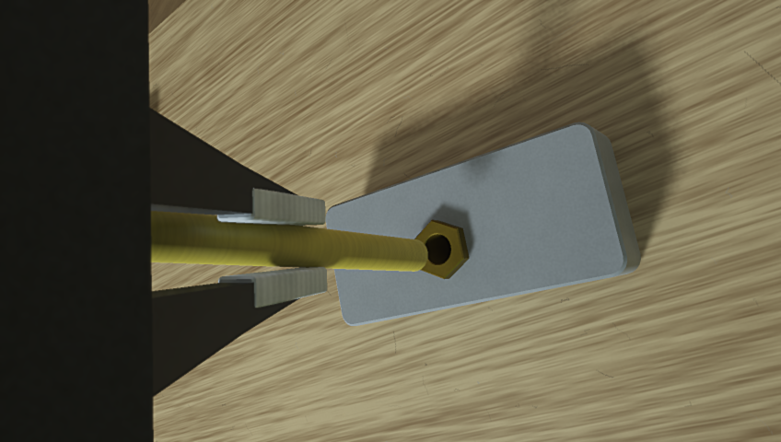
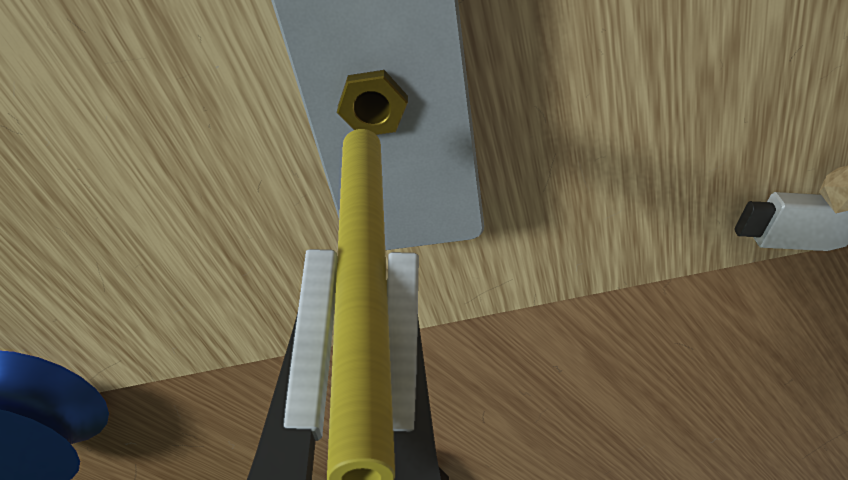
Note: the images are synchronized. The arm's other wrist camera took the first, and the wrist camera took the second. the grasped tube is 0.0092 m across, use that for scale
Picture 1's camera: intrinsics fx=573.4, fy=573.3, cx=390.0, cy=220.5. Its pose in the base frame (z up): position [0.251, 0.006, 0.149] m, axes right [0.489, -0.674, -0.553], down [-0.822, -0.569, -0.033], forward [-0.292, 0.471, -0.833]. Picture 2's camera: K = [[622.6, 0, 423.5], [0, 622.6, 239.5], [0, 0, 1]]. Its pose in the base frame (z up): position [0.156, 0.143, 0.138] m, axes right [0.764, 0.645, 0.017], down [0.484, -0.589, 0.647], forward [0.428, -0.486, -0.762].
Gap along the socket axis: 16.1 mm
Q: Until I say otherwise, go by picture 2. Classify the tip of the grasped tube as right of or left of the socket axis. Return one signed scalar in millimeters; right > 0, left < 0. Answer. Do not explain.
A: -1.5
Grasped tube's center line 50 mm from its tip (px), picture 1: (289, 245)
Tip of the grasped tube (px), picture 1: (414, 255)
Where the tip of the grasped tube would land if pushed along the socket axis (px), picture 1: (441, 254)
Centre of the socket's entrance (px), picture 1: (437, 249)
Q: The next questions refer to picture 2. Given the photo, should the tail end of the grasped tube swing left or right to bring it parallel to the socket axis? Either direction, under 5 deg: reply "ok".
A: ok
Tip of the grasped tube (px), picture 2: (361, 145)
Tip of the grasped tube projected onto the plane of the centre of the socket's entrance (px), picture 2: (365, 112)
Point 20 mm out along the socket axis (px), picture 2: (367, 149)
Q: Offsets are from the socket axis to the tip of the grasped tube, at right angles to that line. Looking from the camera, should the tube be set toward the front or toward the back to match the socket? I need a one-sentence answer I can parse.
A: It should be set toward the front.
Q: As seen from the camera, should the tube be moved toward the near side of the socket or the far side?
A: near
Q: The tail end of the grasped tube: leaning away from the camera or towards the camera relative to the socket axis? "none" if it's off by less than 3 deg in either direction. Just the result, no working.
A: none
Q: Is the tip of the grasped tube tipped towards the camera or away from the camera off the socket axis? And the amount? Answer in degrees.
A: Away, 1 deg
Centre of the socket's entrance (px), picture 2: (371, 108)
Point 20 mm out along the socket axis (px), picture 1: (402, 249)
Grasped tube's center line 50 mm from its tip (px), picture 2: (361, 289)
